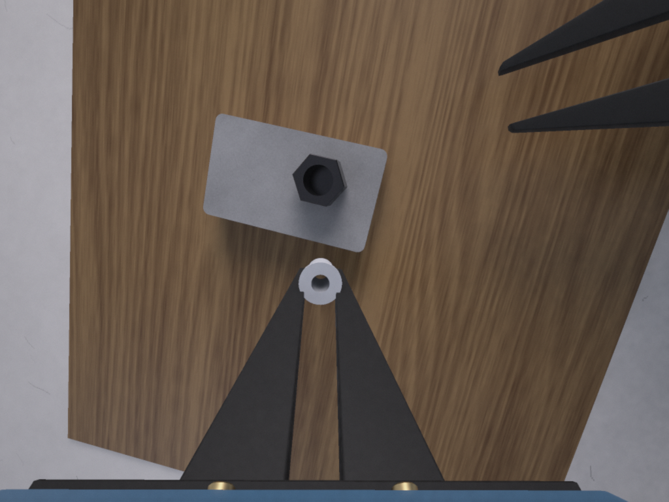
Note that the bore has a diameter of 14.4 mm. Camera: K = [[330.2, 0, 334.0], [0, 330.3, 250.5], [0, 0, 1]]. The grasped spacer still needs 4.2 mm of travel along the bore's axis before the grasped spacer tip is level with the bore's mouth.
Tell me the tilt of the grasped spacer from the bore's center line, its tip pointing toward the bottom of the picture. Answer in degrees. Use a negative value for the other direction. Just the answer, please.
4
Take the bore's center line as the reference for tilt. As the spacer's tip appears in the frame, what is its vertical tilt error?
Tip tilted down
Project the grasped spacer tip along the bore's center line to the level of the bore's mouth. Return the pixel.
(322,269)
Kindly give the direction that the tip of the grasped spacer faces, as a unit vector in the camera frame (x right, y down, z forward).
[-0.04, -0.12, 0.99]
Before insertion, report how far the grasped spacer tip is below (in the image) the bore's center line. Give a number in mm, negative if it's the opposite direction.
43
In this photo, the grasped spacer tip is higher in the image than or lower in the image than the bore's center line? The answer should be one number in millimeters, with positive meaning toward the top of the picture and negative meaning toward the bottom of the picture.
-43
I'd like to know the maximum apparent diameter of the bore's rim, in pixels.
31 px
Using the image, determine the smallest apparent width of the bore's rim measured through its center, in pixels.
30 px
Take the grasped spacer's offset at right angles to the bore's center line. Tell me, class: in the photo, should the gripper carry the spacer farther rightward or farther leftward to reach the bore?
It should carry it farther leftward.
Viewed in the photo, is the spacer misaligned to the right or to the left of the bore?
Right
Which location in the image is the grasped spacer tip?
(320,271)
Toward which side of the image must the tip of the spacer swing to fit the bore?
Right
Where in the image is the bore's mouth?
(318,180)
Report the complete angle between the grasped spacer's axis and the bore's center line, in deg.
11 deg
